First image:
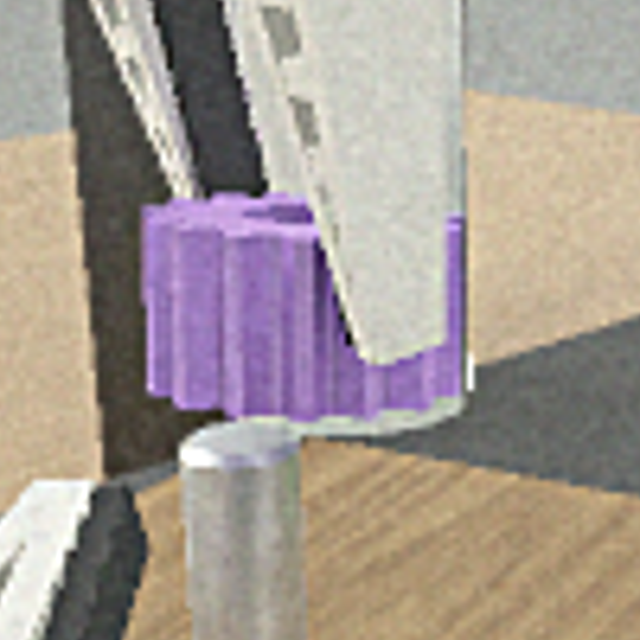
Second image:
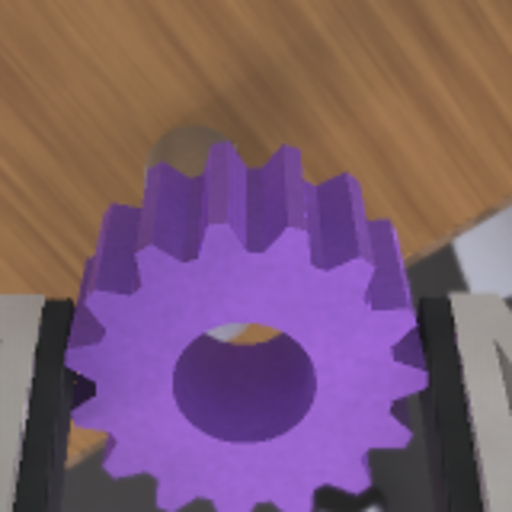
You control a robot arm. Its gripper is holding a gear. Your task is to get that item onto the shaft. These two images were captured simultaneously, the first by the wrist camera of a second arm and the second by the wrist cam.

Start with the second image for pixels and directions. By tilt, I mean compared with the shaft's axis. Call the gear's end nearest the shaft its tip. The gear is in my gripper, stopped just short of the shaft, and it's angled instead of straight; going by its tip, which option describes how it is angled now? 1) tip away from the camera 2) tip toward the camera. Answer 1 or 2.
1
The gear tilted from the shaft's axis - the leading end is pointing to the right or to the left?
Right
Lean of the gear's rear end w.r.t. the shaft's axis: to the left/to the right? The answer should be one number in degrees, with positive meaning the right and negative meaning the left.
-3
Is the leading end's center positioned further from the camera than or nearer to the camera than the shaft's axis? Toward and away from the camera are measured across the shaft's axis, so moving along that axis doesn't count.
Nearer
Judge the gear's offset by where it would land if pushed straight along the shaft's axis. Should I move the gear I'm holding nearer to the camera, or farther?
I should move it farther.
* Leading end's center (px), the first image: (306, 383)
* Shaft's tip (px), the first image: (238, 438)
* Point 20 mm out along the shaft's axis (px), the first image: (223, 182)
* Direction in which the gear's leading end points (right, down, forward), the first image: [-0.04, 0.95, 0.30]
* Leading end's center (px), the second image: (243, 289)
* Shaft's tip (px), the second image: (199, 307)
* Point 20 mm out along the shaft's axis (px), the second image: (206, 470)
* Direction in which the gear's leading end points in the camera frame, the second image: [0.05, -0.51, 0.86]
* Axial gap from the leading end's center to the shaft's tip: 4.8 mm
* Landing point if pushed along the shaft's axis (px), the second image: (240, 256)
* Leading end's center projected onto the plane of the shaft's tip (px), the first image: (309, 441)
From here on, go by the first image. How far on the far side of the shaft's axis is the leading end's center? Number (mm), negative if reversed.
-1.6
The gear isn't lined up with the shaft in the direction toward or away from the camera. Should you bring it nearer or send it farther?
Farther
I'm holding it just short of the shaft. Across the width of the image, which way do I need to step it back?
To the left.
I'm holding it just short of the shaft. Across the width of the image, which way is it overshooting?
To the right.
